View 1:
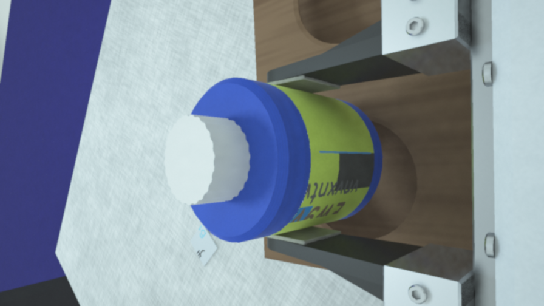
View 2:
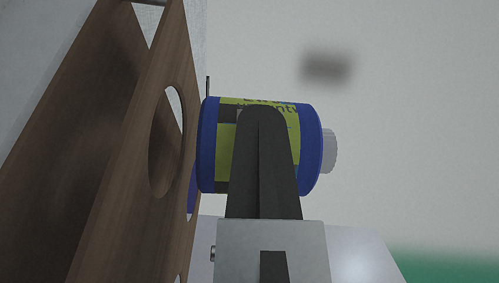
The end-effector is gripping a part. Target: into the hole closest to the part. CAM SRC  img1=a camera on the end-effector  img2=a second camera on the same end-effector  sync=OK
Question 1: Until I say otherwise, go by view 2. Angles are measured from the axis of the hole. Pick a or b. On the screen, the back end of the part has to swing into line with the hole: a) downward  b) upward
a
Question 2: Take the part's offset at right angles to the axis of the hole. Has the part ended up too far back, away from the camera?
Yes
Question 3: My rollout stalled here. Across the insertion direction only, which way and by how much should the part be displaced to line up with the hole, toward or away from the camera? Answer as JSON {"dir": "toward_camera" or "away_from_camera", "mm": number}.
{"dir": "toward_camera", "mm": 10.2}
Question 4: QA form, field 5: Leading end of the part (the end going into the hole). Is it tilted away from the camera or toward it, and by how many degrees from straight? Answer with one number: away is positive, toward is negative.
-2°
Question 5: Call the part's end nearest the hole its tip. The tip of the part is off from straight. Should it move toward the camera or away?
away
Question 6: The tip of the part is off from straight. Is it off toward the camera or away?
toward
